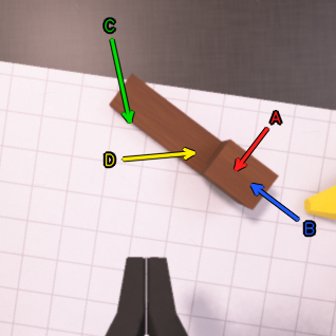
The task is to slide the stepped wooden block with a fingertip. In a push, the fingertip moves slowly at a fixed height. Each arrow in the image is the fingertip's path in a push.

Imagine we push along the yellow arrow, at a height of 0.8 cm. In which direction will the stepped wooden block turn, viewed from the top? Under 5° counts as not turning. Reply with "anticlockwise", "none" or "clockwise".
clockwise
